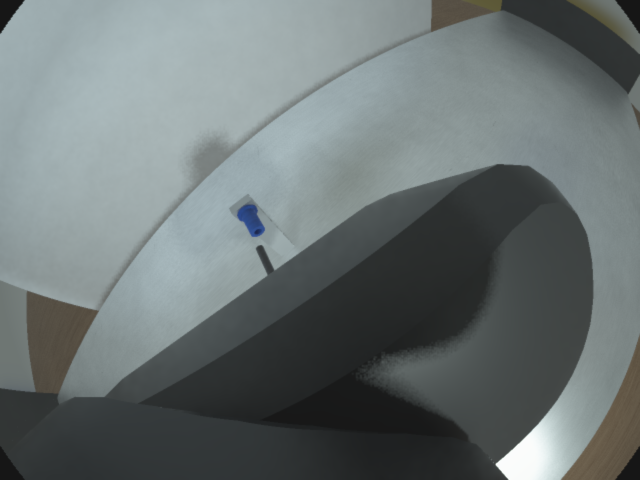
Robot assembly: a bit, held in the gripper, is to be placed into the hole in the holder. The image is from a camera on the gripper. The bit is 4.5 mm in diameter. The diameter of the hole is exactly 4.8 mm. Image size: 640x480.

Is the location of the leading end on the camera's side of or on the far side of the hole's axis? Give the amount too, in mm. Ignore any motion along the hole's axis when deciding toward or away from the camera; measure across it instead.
Camera's side, 1.2 mm

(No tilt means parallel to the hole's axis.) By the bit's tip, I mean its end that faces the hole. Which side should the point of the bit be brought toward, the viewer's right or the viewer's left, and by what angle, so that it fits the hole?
The viewer's left, 4°

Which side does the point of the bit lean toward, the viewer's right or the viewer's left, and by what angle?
The viewer's right, 4°
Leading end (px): (259, 247)
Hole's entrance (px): (257, 231)
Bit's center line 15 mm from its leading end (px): (269, 270)
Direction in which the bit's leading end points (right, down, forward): [-0.48, -0.78, 0.41]
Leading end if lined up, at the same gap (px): (265, 244)
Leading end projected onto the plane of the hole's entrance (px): (251, 233)
